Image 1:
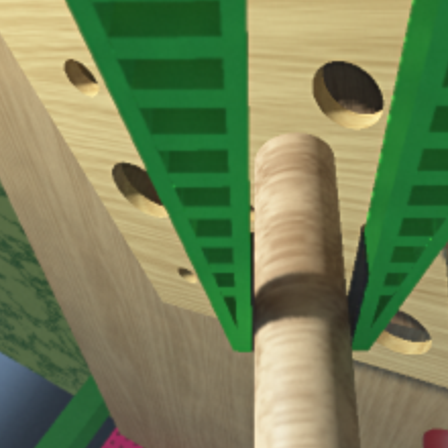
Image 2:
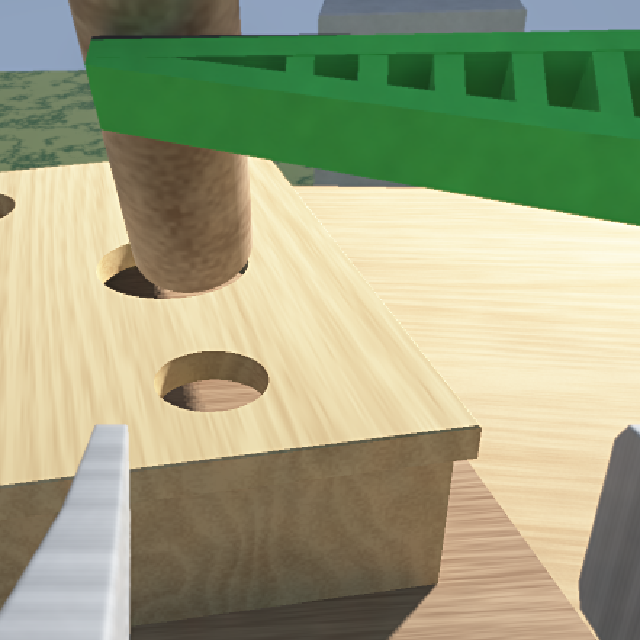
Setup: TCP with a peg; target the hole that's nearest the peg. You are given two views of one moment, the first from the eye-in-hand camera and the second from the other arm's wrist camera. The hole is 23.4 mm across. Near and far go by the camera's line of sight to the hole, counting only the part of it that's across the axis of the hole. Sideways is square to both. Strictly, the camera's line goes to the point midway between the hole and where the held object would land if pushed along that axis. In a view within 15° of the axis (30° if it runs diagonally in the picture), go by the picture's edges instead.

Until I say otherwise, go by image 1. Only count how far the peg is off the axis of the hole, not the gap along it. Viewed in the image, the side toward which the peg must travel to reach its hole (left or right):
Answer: Right

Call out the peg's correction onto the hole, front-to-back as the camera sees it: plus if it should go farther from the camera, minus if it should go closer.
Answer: -4 mm

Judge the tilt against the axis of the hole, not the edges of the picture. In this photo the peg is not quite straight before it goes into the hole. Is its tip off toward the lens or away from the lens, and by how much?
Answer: Away from the lens, 14°

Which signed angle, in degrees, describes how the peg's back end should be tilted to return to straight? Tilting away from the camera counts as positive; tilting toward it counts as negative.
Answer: +14°

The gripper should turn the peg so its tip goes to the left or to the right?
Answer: So the tip goes to the right.

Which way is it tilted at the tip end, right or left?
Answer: left

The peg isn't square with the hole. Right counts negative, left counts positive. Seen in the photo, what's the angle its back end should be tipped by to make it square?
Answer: 27°
